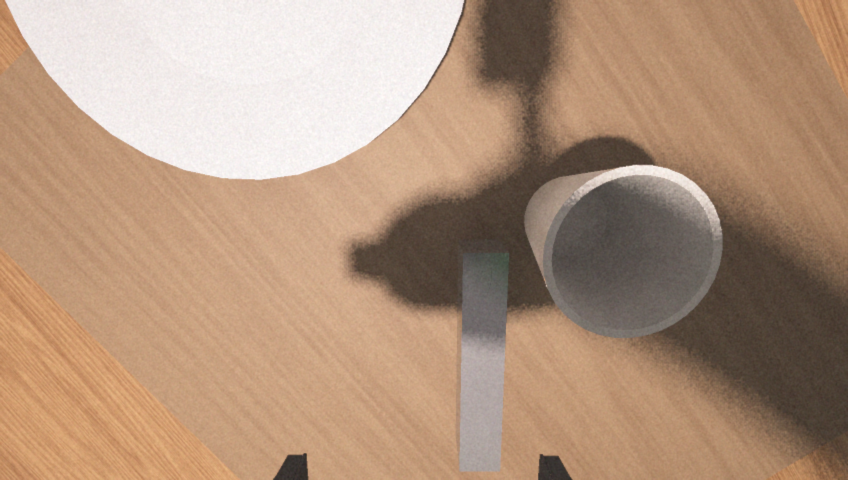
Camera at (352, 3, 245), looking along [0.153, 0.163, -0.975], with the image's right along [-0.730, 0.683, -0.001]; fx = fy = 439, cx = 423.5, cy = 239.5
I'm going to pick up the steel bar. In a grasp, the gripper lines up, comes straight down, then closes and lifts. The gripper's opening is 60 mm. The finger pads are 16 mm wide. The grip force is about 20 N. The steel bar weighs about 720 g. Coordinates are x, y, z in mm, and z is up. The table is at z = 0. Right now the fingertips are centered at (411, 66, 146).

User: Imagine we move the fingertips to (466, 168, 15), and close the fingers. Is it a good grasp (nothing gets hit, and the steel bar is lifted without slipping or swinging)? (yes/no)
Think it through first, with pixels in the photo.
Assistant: Open fingertips: (424, 473) and (522, 473)
Their height above the table: 15 mm
Way in: clear.
Between the pads: nothing. They close 7 mm to the side of it.
Answer: no
